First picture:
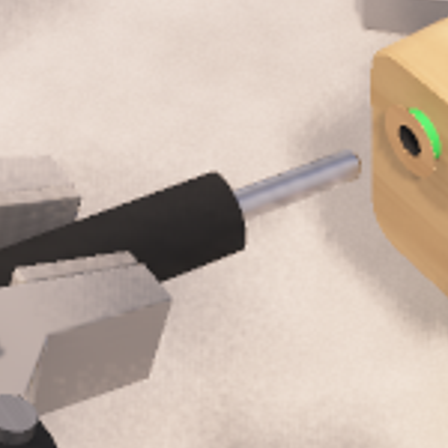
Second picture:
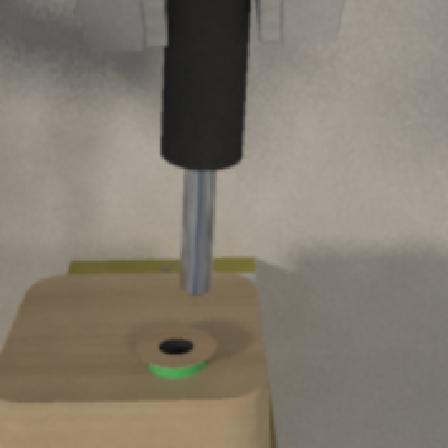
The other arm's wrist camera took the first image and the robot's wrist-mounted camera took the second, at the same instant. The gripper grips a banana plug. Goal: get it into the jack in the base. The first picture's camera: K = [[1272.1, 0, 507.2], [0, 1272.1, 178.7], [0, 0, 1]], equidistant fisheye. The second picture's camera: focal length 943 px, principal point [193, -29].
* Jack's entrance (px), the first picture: [409, 141]
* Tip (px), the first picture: [355, 162]
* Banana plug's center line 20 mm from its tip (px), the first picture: [210, 217]
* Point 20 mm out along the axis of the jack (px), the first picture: [274, 214]
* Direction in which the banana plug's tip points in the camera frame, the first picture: [0.78, -0.32, 0.54]
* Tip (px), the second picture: [195, 289]
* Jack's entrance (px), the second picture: [176, 346]
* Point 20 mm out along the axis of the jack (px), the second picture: [171, 188]
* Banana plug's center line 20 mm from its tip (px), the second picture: [202, 137]
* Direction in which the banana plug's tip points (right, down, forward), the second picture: [-0.04, 0.97, 0.22]
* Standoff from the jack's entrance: 6.5 mm
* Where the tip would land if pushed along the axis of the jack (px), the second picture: [196, 339]
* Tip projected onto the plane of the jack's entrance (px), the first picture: [397, 140]

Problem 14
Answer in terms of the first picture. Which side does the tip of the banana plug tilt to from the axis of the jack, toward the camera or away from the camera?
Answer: Away

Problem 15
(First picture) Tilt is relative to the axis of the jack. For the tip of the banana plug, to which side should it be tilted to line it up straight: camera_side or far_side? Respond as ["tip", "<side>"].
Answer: ["tip", "camera_side"]

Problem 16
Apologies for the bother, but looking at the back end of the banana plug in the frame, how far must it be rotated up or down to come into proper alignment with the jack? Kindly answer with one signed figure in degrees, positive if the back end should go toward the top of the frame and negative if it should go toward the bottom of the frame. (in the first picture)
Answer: -7°

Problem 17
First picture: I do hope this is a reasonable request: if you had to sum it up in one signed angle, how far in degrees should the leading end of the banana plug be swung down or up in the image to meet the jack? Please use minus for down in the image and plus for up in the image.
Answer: +7°

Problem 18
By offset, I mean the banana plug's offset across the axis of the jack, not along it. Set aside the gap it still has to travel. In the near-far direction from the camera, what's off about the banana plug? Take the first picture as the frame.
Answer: It's too far from the camera.

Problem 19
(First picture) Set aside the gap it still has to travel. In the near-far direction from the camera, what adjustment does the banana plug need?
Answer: Move it nearer the camera.

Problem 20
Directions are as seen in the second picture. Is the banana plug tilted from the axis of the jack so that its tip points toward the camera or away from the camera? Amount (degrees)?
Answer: 6° away
